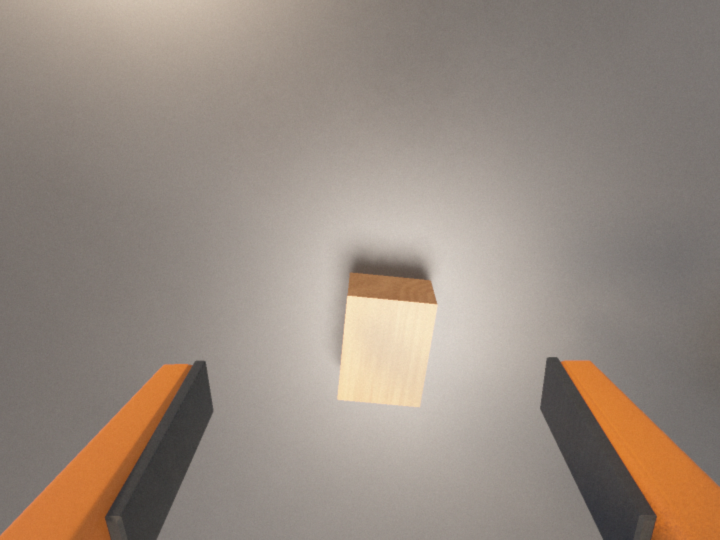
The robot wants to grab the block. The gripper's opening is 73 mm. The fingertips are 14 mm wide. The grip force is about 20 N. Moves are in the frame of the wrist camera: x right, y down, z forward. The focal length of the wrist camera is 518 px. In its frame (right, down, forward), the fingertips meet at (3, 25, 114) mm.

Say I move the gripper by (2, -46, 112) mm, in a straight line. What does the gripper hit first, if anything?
The table

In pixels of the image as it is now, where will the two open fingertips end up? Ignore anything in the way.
(289, 223) and (456, 220)
